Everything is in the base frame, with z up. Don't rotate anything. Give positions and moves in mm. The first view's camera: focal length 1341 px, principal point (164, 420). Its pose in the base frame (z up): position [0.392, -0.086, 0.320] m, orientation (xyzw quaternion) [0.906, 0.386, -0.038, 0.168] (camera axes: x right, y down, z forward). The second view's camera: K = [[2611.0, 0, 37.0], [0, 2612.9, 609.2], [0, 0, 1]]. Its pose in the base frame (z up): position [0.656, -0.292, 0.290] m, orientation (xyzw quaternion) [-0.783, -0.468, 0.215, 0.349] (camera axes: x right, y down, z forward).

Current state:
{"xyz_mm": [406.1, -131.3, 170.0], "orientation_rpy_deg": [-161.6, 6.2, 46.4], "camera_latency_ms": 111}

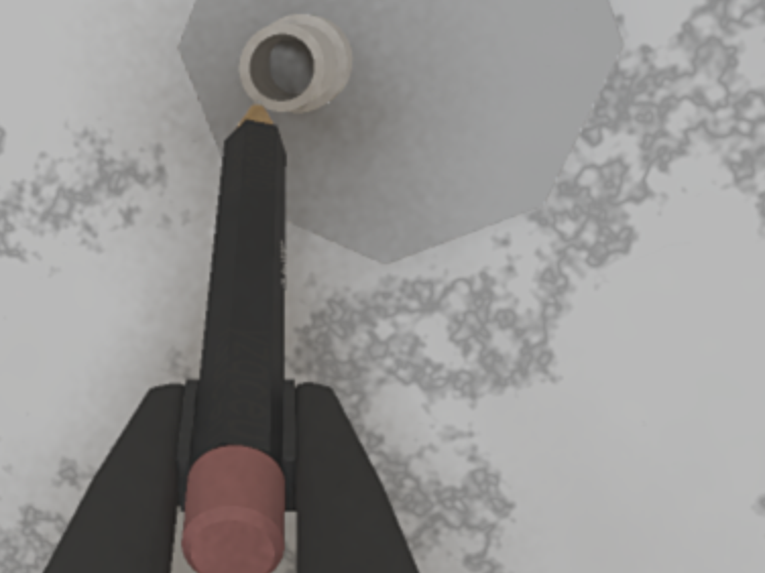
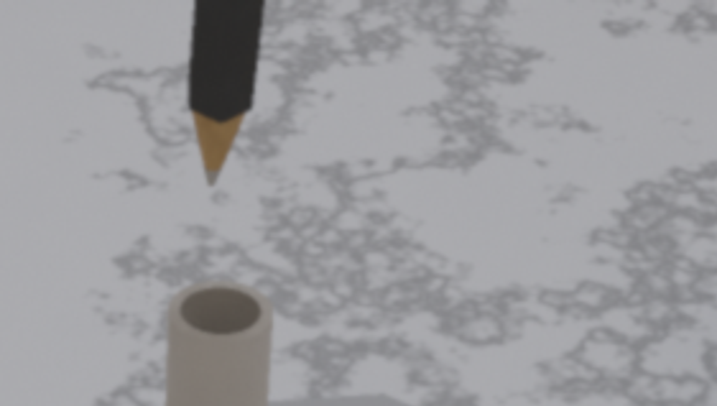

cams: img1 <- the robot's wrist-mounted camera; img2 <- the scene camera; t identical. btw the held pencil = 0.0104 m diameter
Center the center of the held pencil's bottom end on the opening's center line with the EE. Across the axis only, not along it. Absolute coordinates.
[403.2, -126.9, 170.0]

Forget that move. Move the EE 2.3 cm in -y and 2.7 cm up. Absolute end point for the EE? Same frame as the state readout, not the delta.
[406.1, -154.3, 197.0]
